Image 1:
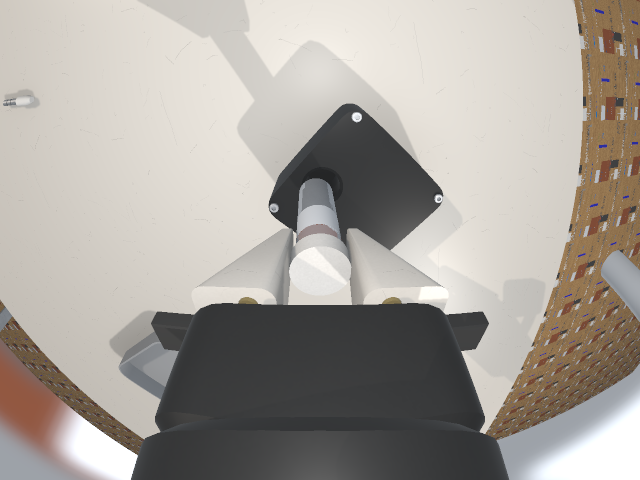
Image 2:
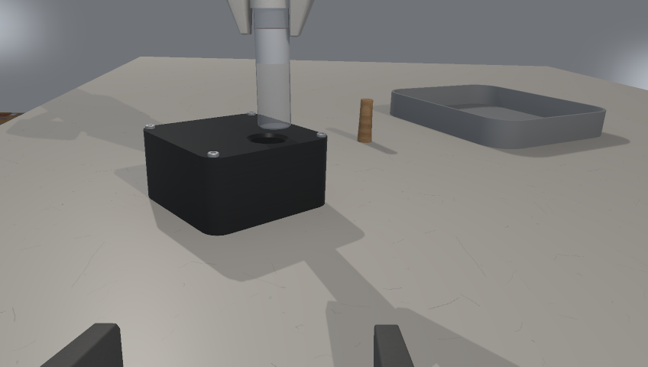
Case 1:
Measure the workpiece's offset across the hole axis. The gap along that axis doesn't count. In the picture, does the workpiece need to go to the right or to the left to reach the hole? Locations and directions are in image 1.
It needs to go to the right.
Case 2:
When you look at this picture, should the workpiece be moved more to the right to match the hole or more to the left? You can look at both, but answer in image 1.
right
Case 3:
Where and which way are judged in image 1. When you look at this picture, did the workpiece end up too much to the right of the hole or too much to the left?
left
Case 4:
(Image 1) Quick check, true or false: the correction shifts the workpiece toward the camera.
True
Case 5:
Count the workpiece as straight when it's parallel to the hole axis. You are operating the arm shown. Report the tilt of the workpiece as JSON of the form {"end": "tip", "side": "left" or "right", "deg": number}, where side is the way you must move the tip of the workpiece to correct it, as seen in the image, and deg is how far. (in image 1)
{"end": "tip", "side": "right", "deg": 2}
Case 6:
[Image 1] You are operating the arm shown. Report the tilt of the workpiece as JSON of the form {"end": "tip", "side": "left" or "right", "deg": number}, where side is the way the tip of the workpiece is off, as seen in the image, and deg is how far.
{"end": "tip", "side": "left", "deg": 2}
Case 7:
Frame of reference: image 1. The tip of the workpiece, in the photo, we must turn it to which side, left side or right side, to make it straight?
right
